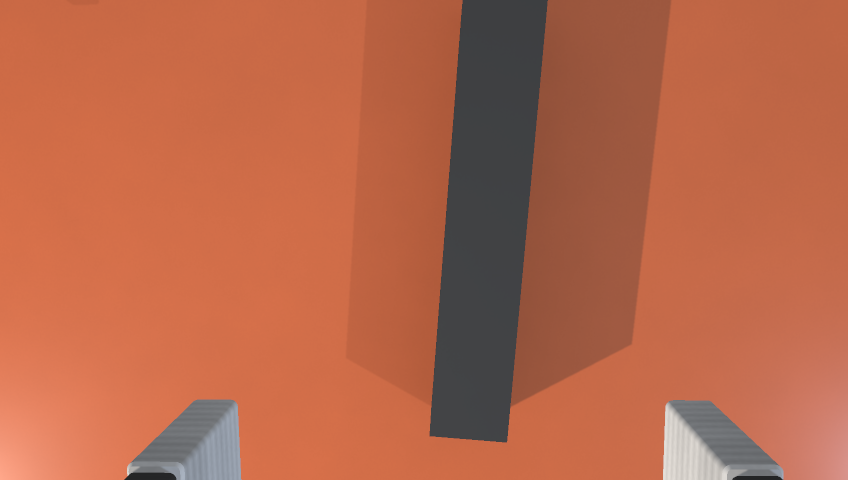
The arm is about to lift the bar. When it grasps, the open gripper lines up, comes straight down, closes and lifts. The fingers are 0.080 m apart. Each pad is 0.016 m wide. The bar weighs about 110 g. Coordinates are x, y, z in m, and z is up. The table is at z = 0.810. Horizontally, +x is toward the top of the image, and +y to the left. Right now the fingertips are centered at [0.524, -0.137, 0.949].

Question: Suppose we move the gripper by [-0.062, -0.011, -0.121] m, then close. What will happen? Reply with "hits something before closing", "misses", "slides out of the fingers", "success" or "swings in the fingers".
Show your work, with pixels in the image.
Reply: Open fingertips: [370, 466] and [582, 467]
Their height above the table: 0.018 m
Way in: clear.
Between the pads: nothing. They close 0.007 m to the side of it.
Answer: misses

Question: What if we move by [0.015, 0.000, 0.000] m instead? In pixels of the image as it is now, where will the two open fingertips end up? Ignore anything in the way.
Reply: [237, 371] and [666, 371]
